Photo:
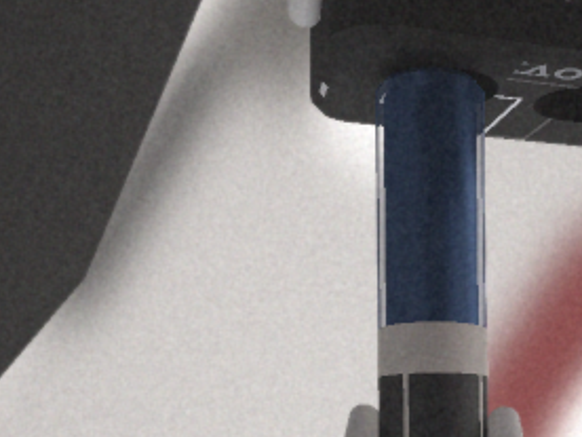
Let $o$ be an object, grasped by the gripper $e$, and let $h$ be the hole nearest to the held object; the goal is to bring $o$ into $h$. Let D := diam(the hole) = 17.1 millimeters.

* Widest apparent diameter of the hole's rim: 113 px
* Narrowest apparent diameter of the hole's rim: 40 px
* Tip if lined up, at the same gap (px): (442, 103)
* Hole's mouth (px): (442, 88)
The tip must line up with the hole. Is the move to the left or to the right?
Right
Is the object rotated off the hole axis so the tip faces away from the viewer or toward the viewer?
Away
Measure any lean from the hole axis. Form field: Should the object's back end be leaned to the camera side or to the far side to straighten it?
The back end should be leaned 6° to the far side.
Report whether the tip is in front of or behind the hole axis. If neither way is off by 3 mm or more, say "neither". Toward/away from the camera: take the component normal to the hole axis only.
In front
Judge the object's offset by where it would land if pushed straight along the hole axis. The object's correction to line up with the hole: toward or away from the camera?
Away
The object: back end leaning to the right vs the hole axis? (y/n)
Yes
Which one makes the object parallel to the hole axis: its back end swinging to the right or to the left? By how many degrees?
Left, 2°
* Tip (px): (429, 89)
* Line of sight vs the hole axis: 71°
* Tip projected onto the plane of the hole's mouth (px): (429, 74)
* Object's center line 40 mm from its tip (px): (432, 367)
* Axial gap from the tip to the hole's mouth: 2.1 mm
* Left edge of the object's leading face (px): (380, 89)
